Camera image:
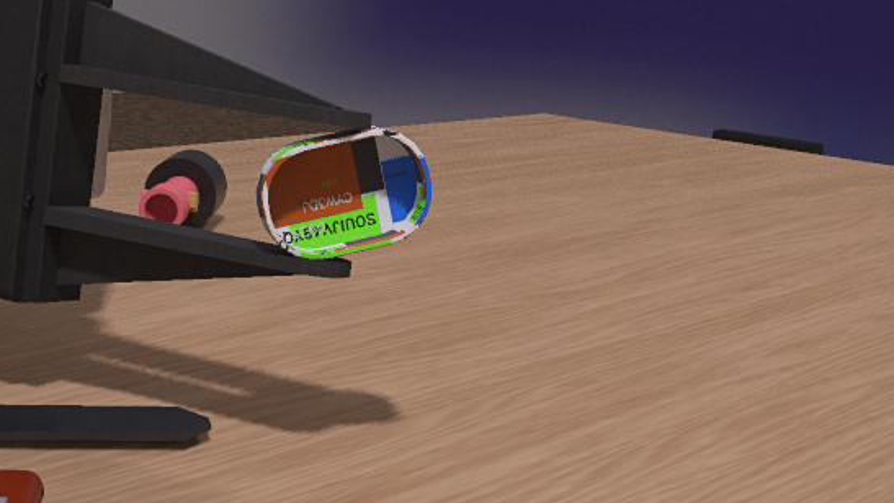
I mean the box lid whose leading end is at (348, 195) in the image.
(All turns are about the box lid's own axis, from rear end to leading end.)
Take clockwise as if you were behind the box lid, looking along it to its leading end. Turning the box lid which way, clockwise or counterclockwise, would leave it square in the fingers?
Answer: counterclockwise
